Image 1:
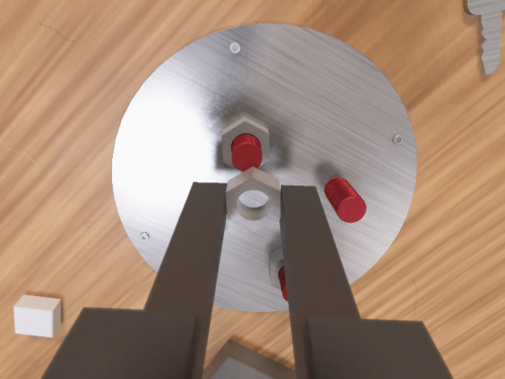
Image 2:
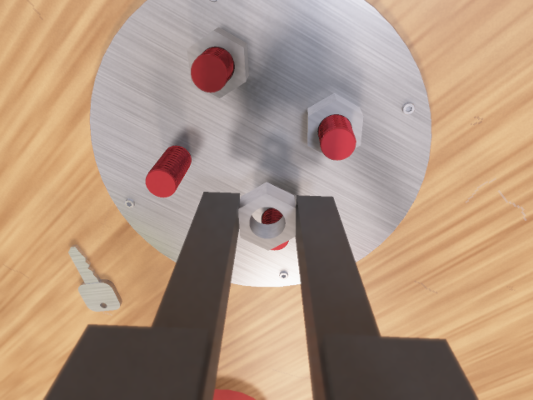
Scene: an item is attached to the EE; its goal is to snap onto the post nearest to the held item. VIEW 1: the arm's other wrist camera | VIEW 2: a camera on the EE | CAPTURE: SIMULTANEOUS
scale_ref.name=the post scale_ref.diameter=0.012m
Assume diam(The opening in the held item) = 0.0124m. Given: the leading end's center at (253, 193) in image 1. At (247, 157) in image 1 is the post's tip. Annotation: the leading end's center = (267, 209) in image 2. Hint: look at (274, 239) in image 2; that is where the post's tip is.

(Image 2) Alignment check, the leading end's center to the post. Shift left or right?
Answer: right
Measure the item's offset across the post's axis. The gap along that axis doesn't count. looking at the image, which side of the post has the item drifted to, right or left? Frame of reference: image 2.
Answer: left
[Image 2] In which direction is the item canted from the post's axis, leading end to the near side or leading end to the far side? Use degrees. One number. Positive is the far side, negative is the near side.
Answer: +4
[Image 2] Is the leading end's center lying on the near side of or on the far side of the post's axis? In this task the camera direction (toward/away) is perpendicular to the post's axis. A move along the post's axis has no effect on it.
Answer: near side
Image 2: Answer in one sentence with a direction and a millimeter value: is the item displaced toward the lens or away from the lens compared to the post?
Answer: It is displaced 14 mm toward the lens.
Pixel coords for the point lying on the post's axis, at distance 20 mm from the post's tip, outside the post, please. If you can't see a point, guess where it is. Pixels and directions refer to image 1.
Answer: (249, 175)
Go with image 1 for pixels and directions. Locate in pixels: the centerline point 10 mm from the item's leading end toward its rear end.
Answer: (253, 205)
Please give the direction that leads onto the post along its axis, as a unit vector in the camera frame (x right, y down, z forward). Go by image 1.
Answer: [-0.03, -0.37, 0.93]
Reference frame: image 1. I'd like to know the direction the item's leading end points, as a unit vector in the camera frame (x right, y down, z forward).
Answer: [0.03, -0.43, 0.90]
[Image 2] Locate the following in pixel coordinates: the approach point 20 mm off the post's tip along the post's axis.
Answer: (270, 273)
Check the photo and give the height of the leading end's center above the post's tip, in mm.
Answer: 1
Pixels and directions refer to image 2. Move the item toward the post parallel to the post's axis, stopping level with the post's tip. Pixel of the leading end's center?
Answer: (267, 208)
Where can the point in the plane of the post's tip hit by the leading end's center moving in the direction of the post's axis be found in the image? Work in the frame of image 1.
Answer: (253, 192)
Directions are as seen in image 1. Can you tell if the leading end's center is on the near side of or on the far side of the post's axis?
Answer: far side
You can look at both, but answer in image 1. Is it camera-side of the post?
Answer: No.
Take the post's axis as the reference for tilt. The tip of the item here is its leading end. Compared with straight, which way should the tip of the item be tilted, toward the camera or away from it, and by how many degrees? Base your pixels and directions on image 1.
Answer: Away from the camera, 4°
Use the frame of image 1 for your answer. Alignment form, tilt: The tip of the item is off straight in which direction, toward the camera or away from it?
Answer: The tip is off straight by 4° toward the camera.
